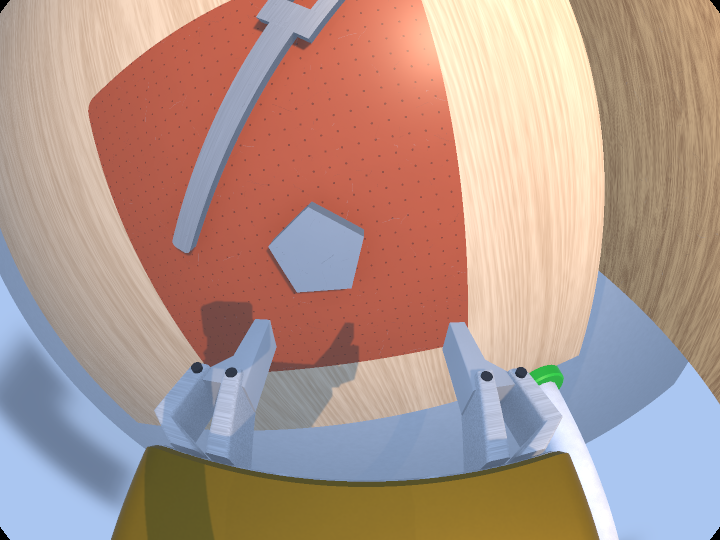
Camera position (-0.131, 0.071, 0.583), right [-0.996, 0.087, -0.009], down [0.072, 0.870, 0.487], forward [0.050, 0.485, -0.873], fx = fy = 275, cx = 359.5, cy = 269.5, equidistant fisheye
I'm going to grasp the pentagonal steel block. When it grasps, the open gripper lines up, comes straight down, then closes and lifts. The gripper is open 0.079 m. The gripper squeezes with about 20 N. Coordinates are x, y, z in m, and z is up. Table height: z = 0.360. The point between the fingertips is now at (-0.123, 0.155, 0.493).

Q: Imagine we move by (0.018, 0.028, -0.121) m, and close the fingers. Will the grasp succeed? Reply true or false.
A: false

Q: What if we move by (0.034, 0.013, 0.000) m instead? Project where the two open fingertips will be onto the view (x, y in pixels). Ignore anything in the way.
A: (222, 352) and (374, 362)

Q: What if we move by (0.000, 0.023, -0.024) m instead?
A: (294, 335) and (431, 337)

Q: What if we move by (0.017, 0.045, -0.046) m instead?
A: (284, 338) and (399, 341)

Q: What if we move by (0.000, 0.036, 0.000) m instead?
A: (292, 383) and (437, 384)
